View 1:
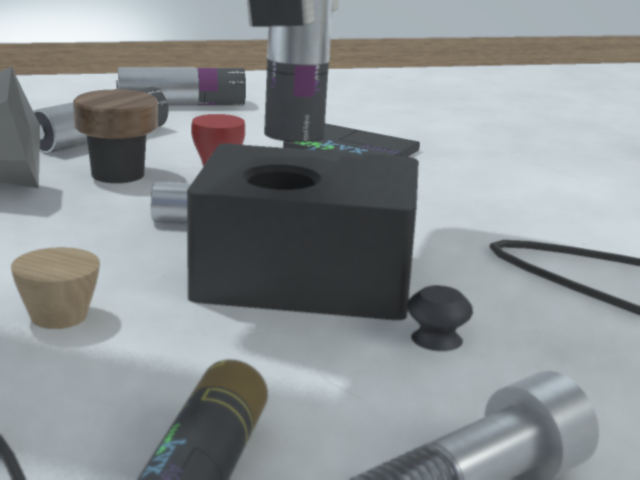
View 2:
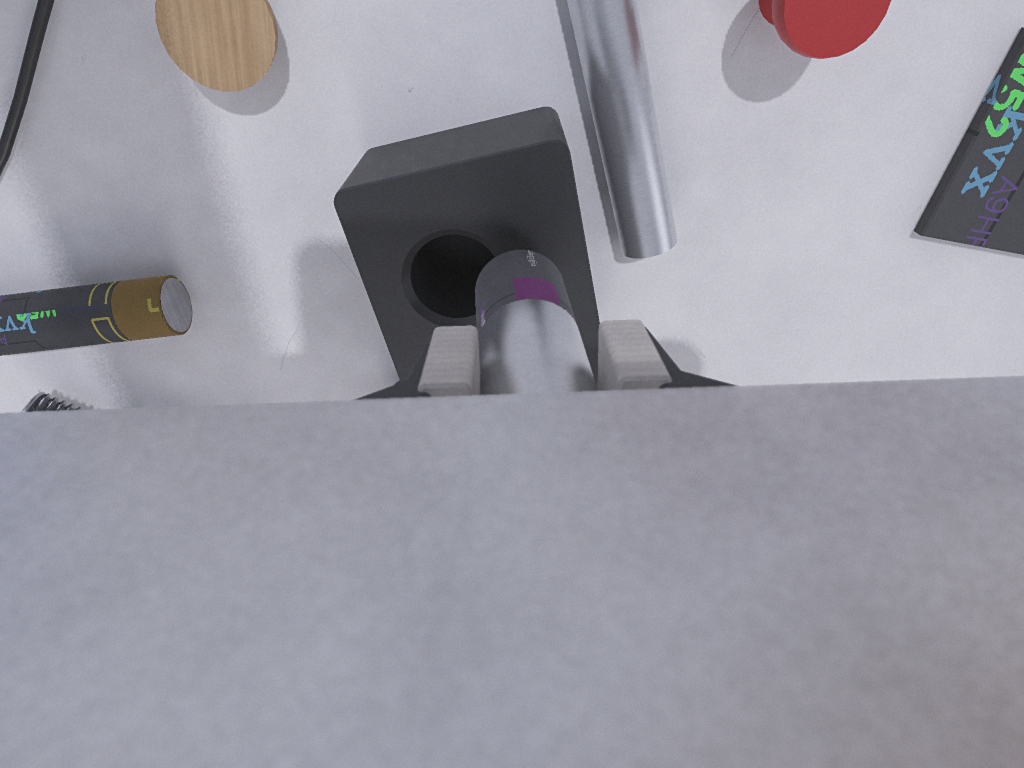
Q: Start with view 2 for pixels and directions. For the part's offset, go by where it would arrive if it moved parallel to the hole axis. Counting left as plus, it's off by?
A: -15.8 mm

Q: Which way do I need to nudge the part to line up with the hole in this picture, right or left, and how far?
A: Left, 15.8 mm

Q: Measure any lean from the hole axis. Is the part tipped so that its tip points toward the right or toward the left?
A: Its tip points toward the left.

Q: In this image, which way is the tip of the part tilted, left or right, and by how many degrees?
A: Left, 3 degrees

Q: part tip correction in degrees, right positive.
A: 3

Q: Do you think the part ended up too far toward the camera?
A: Yes

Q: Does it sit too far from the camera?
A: No.

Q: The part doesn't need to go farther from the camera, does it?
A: Yes, it does.
